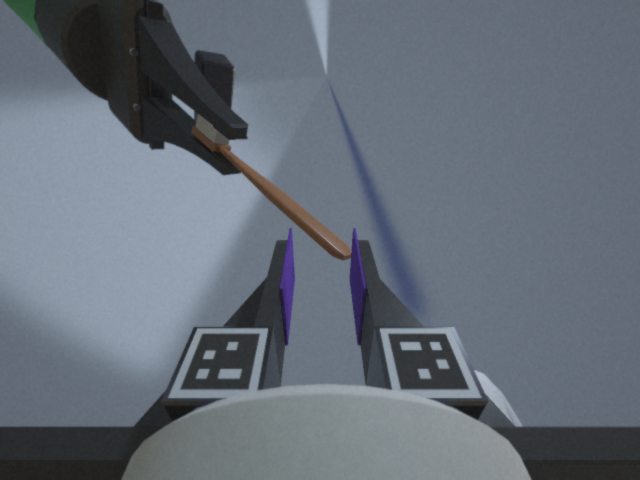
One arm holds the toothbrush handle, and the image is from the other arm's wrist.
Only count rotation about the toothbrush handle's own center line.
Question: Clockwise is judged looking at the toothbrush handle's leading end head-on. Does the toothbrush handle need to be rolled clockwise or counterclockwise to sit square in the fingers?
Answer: Counterclockwise
